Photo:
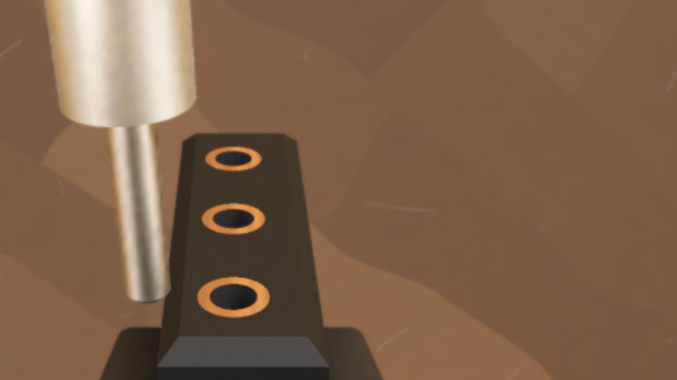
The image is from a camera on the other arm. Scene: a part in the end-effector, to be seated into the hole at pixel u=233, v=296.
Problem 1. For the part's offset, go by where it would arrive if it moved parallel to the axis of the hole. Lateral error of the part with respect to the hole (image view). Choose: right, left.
Left
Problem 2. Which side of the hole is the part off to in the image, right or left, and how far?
Left, 7.7 mm
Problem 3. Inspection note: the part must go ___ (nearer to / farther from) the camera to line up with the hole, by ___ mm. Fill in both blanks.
Farther from, 3.5 mm
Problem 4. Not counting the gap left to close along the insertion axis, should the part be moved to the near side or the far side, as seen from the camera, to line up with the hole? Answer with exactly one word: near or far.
far
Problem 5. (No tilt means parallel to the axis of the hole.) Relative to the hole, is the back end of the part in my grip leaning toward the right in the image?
No
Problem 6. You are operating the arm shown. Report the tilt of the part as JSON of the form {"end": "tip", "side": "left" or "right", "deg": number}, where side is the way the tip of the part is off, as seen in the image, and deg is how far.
{"end": "tip", "side": "right", "deg": 2.3}
